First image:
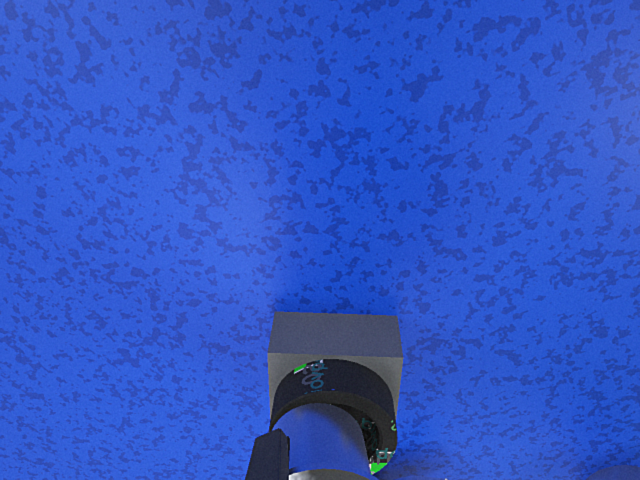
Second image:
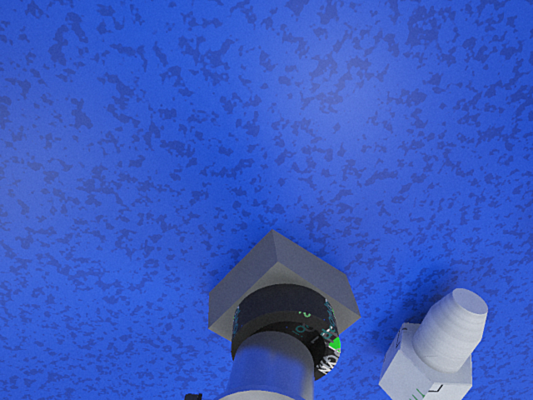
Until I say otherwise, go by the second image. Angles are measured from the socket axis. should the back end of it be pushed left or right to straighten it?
right
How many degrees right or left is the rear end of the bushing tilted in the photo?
6° left.
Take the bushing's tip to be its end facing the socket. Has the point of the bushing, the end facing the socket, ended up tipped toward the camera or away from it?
Away from it
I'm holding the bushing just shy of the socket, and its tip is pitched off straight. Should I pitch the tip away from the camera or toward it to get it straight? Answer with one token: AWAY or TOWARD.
TOWARD
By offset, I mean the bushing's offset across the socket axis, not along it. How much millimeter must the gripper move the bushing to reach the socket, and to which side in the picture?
4.3 mm to the right
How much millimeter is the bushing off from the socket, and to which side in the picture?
4.3 mm to the left
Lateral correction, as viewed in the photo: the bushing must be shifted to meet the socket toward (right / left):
Right
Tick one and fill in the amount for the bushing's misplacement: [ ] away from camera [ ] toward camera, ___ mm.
Away from camera, 2.3 mm
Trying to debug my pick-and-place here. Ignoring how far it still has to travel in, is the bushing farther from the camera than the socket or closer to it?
Farther
